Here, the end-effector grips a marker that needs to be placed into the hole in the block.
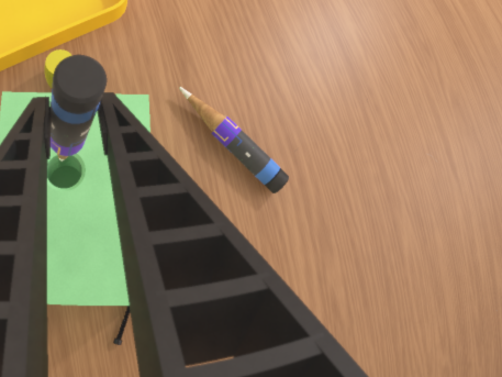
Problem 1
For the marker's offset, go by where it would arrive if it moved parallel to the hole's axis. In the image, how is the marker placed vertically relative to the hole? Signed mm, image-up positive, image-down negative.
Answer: +4.1 mm
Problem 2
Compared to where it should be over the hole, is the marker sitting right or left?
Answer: left
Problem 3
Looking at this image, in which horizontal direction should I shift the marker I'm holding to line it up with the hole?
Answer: To the right.
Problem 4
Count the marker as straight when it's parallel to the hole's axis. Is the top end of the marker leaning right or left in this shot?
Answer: Right.
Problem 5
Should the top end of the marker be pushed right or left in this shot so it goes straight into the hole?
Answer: Left.
